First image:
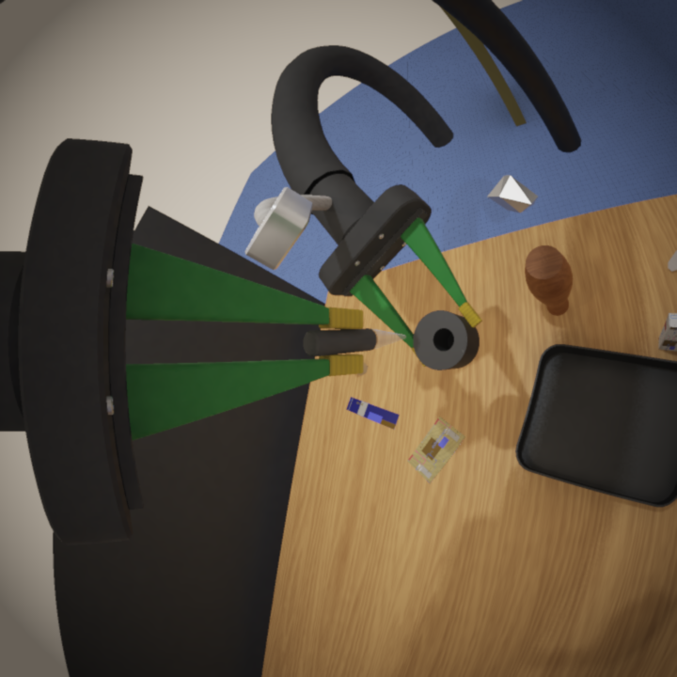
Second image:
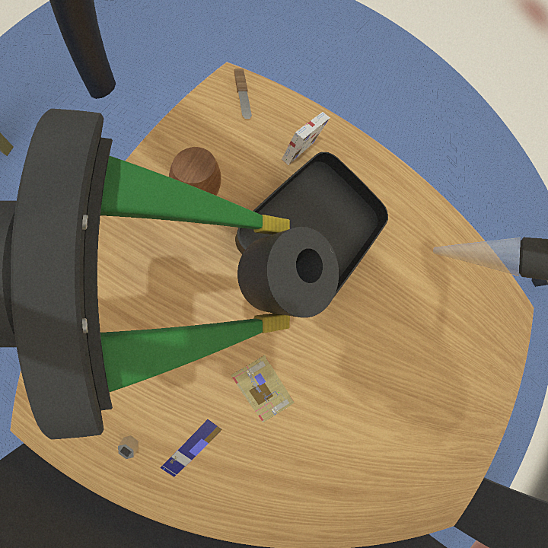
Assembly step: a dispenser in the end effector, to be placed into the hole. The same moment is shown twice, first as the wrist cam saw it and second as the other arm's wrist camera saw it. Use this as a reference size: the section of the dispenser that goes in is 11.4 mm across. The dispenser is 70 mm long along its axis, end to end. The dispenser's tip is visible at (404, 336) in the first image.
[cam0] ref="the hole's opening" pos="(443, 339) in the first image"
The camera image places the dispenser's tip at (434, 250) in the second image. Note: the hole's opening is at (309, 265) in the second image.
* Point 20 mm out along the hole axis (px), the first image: (433, 338)
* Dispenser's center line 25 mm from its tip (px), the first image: (377, 338)
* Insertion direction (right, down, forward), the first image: [0.66, 0.05, 0.75]
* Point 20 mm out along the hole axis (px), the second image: (337, 262)
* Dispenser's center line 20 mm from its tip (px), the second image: (488, 254)
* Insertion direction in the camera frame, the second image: [-0.52, 0.04, 0.85]
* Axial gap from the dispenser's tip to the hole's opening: 66.1 mm
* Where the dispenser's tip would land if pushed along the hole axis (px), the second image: (313, 264)
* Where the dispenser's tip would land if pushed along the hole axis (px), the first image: (446, 341)
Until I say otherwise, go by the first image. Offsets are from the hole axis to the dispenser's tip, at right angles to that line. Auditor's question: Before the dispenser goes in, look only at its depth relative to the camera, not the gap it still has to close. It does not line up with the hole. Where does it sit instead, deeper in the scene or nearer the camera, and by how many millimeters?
Nearer the camera, 2.3 mm
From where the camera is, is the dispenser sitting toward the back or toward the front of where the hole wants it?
front
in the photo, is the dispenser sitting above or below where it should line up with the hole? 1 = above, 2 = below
2
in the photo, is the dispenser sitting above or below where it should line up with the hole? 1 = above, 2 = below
2
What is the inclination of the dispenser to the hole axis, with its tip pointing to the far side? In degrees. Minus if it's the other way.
-5
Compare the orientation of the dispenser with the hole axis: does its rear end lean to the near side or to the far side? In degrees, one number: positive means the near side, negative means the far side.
-5
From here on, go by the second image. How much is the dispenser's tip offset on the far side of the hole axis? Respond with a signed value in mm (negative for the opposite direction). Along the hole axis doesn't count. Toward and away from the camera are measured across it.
2.5
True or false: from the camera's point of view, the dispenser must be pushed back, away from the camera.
False
